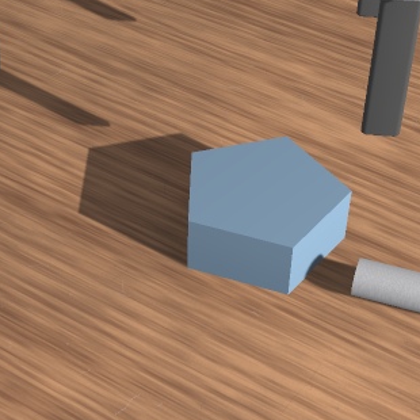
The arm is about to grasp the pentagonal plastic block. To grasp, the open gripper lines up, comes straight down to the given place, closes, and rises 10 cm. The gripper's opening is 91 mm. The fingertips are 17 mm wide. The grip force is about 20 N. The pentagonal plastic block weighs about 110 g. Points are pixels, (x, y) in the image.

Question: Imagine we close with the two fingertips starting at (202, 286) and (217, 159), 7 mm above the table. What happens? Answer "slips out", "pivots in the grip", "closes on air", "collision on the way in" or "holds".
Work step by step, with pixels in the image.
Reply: Way in: clear.
The fingers overlap it by 23 mm from their tips.
Width at the pads: 59 mm
Once gripped, the pads press on it about 20° from head-on.
Weight: about 110 g
Center of mass: (260, 211), 24 mm horizontally from the middle of where it's gripped
The pads can hold that.
Answer: holds
